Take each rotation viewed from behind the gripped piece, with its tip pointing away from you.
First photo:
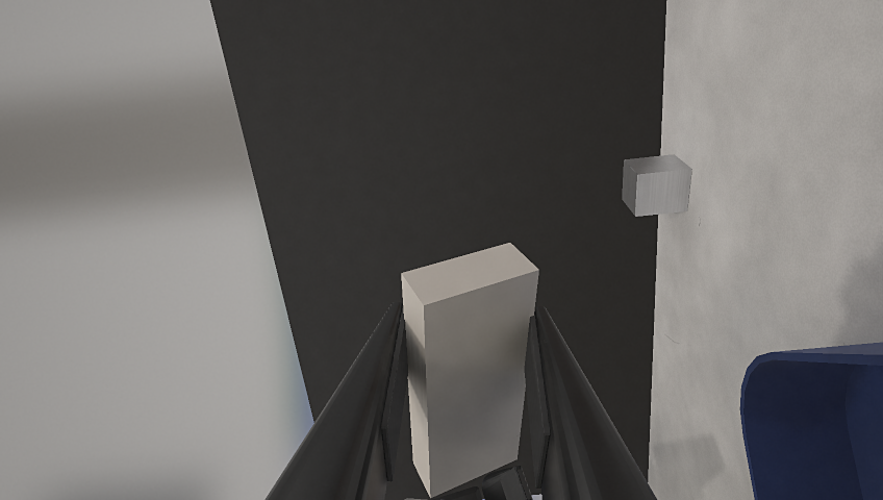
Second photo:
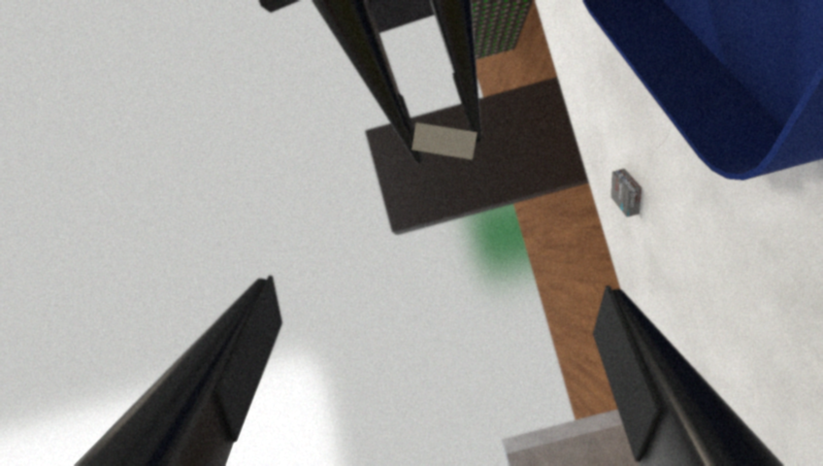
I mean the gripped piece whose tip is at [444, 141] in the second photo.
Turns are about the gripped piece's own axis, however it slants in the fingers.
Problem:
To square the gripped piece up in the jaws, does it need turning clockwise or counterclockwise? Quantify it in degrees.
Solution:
29 degrees clockwise
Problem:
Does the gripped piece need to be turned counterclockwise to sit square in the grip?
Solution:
no
